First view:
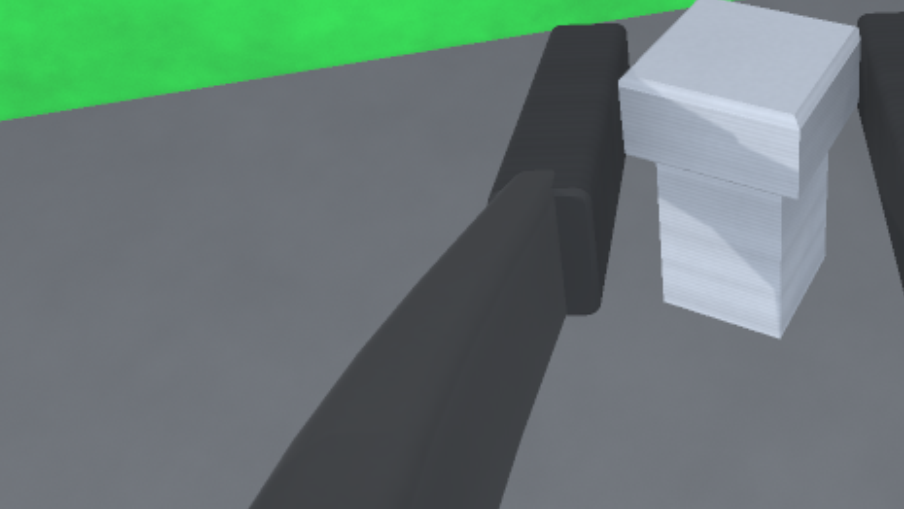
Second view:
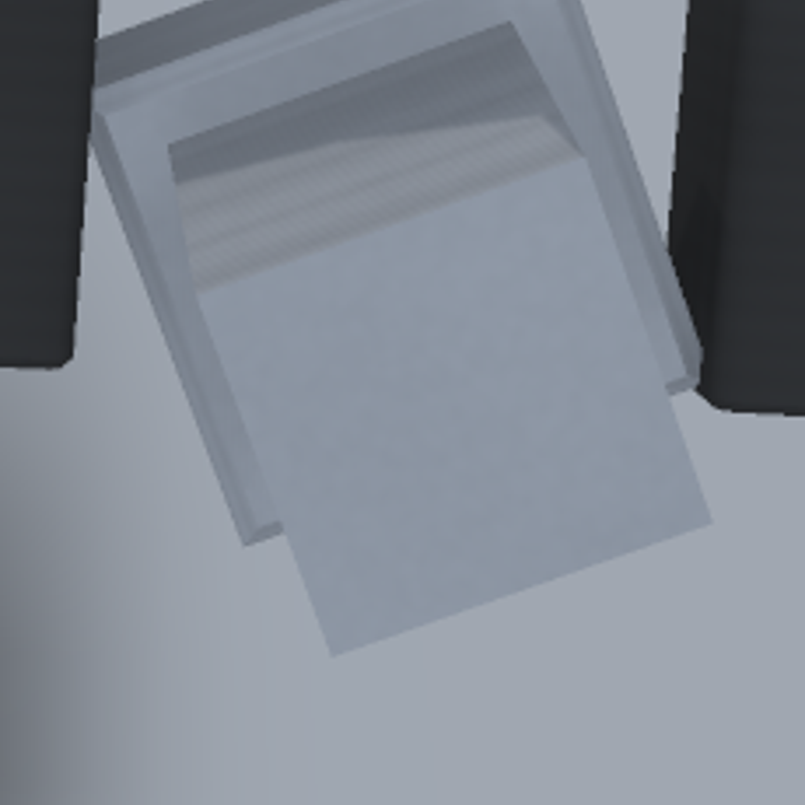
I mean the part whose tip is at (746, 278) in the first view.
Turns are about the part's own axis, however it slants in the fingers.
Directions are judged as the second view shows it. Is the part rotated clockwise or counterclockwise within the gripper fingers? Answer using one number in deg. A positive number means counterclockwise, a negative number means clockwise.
+24.7
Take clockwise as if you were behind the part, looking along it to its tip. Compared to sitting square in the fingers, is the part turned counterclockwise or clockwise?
Clockwise
